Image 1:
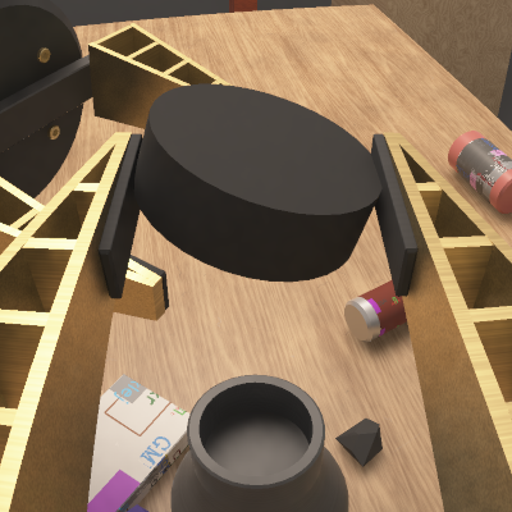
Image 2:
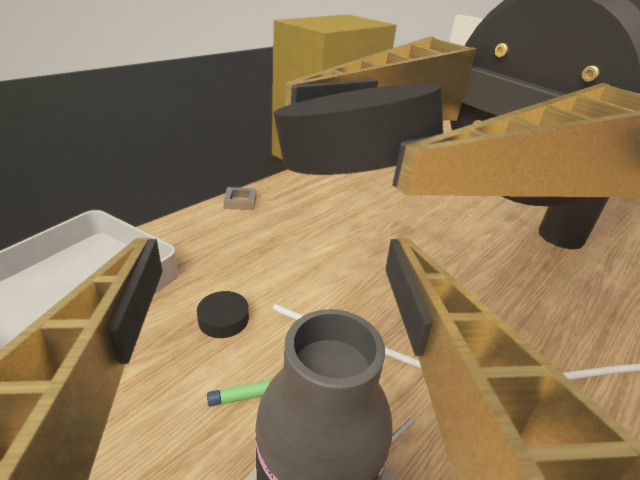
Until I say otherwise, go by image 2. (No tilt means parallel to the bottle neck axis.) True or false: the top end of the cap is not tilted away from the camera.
False
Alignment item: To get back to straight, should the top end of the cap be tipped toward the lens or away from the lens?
The top end should be tipped 9.7° toward the lens.
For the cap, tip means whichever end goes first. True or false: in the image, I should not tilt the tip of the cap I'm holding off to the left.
False
